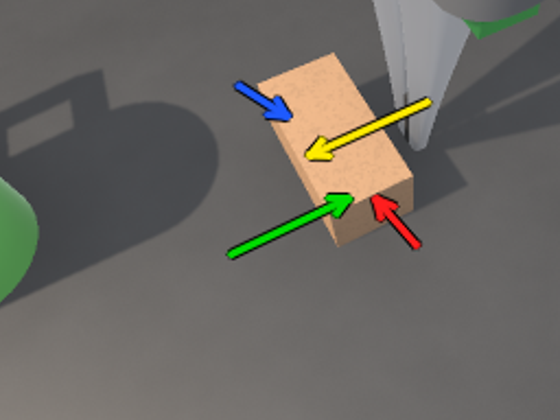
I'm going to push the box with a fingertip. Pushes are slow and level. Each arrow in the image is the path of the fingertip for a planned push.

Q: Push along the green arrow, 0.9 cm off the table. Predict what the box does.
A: It slides, and turns counterclockwise by about 20° (seen from above).
